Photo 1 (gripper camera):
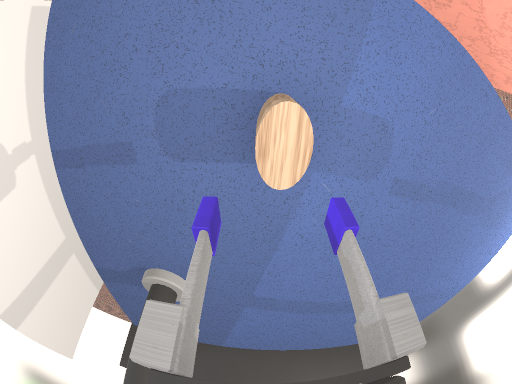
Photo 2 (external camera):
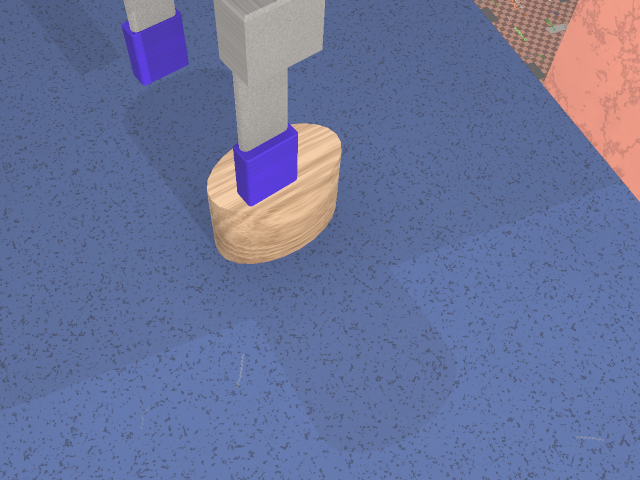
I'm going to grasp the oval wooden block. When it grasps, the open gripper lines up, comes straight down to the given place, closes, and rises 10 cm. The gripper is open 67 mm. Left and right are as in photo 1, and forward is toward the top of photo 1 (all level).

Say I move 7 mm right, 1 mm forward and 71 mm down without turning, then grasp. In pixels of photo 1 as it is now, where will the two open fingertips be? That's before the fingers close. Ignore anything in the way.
[240, 159] and [313, 161]

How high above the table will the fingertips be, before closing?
10 mm

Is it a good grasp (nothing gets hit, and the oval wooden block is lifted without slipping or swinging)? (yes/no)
yes

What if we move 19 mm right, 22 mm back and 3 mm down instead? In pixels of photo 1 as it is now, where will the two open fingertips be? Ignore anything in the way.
[251, 232] and [344, 231]

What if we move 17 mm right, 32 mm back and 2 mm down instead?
[249, 243] and [338, 242]

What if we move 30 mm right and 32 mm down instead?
[267, 183] and [351, 185]

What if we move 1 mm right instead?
[221, 210] and [328, 211]
